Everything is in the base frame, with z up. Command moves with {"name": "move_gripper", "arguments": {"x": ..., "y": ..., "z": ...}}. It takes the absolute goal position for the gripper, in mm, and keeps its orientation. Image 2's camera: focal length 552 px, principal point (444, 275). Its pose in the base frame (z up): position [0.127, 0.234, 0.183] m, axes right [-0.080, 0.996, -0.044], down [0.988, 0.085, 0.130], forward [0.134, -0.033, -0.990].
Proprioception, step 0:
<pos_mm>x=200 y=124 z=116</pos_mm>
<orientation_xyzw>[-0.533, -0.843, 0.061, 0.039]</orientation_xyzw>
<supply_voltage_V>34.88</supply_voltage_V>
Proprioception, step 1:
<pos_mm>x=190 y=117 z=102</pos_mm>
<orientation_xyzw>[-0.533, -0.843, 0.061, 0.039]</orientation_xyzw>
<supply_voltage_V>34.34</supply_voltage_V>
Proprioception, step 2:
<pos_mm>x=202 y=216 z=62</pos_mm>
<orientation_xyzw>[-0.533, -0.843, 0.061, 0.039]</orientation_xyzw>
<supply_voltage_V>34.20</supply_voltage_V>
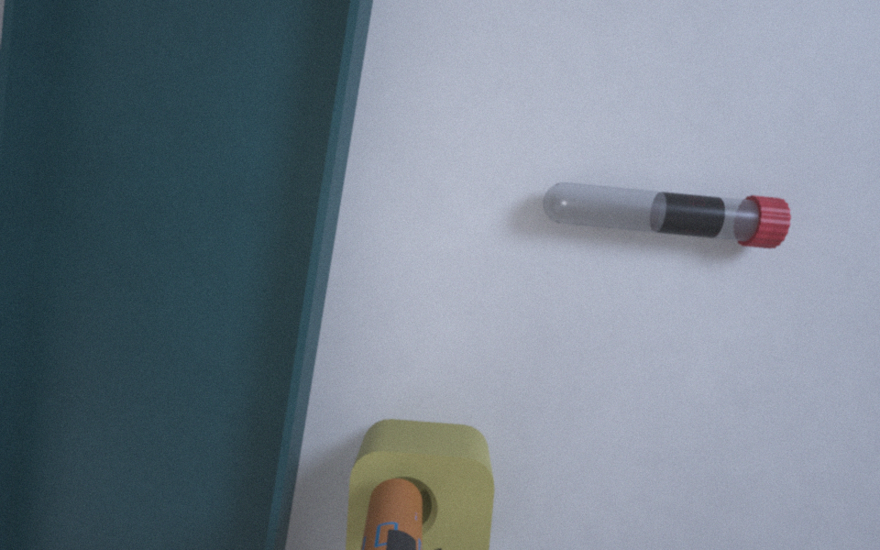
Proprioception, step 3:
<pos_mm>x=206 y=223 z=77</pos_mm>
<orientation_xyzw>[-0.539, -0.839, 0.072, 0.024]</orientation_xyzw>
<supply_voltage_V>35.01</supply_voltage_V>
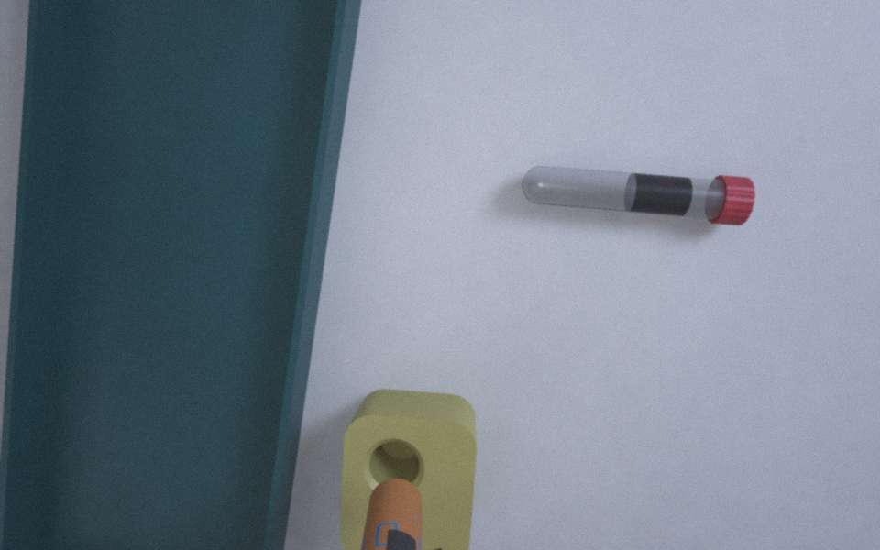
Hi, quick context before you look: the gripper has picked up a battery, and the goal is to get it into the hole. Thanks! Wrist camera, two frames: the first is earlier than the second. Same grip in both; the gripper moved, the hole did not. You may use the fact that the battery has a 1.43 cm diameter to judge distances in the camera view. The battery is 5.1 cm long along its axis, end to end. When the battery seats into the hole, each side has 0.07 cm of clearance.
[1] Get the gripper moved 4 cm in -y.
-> {"name": "move_gripper", "arguments": {"x": 206, "y": 183, "z": 77}}
